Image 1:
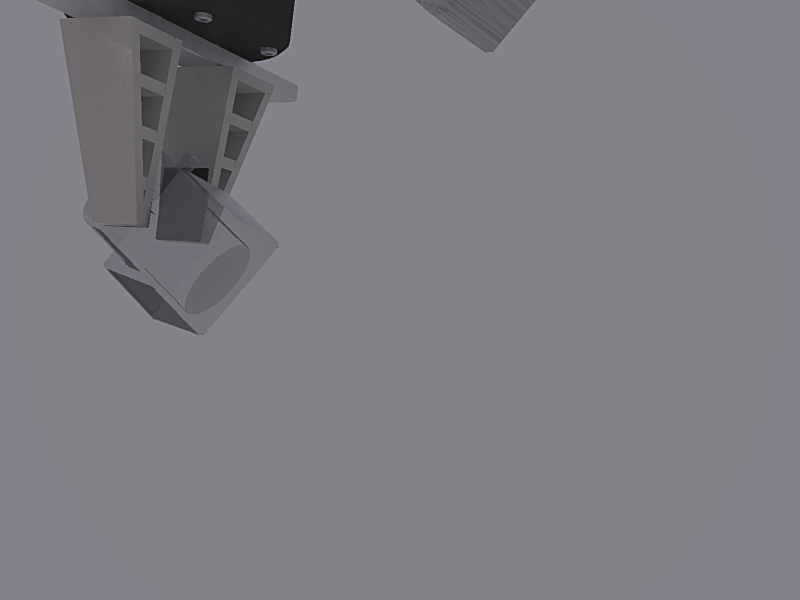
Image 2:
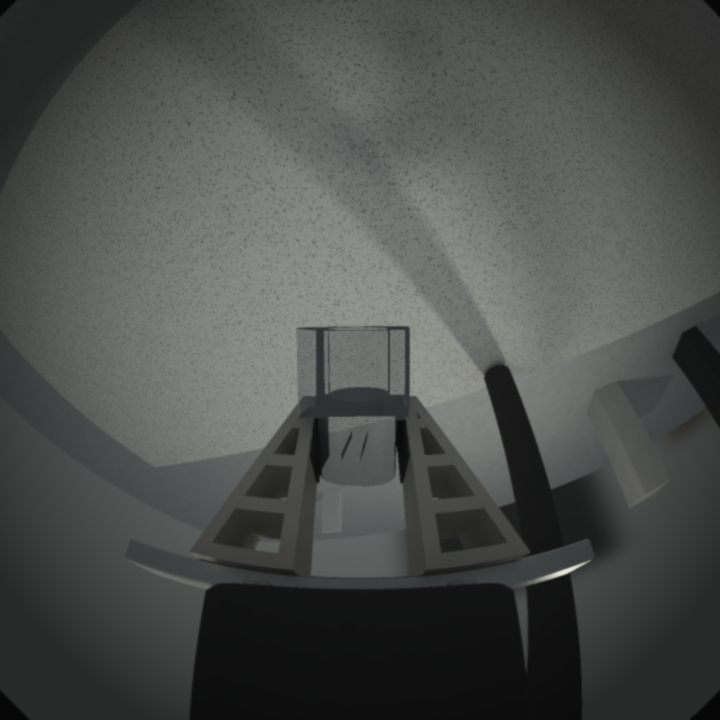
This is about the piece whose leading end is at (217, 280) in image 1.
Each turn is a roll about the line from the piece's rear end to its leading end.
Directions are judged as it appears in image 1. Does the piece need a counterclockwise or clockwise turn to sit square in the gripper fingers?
Counterclockwise

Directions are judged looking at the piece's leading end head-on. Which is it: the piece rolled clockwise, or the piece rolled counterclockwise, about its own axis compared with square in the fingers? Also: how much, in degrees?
6.3° clockwise
